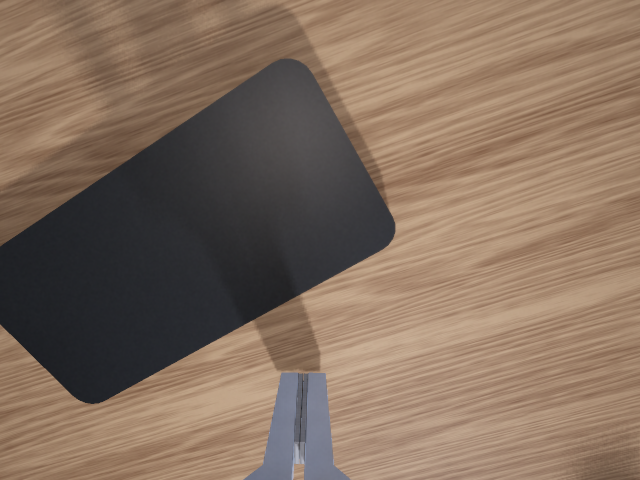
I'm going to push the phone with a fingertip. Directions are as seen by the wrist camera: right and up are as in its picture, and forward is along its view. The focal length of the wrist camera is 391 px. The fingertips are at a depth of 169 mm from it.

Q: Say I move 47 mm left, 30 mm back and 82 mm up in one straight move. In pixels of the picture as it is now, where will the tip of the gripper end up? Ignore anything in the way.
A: [167, 180]

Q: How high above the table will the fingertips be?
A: 5 mm

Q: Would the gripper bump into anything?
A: Yes

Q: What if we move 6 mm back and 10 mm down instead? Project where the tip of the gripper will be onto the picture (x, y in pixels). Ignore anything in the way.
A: [302, 410]

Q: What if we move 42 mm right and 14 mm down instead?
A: [399, 414]

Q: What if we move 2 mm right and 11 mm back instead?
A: [306, 392]
